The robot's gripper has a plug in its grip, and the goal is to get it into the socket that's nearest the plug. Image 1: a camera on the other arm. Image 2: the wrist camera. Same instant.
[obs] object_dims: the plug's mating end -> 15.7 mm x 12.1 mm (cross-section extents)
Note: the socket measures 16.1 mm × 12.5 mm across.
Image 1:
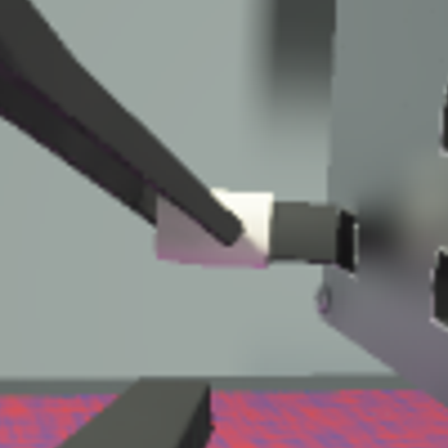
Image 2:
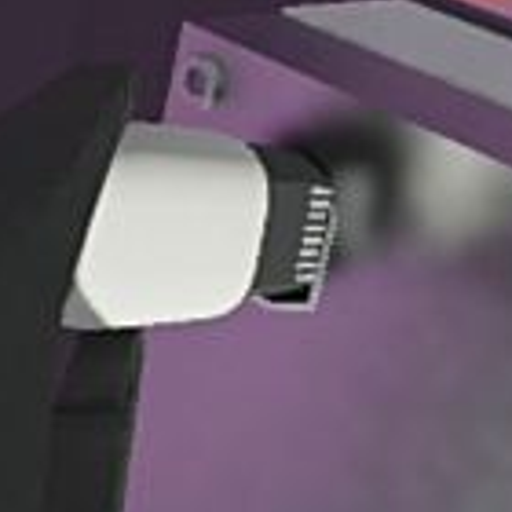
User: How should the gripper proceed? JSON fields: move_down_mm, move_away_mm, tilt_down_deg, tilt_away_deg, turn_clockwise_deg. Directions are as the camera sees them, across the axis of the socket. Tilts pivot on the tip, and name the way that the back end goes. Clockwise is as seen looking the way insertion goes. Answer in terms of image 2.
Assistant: {"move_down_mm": 1.4, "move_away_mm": 2.5, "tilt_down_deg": 10, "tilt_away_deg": 7, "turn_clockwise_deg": 11}
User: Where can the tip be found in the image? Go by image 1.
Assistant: (336, 234)
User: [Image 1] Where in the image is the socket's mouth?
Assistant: (347, 241)
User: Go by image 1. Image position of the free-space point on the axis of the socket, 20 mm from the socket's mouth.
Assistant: (254, 239)
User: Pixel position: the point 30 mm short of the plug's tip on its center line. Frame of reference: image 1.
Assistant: (194, 227)
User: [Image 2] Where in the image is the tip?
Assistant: (280, 221)
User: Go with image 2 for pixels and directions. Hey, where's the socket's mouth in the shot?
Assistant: (277, 235)
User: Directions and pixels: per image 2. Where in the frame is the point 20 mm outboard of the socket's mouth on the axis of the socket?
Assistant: (153, 275)
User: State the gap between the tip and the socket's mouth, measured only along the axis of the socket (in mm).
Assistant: 2 mm
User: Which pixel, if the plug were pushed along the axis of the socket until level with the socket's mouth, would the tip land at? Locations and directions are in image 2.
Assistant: (289, 218)
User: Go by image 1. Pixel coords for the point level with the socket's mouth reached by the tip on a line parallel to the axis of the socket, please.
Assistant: (344, 234)
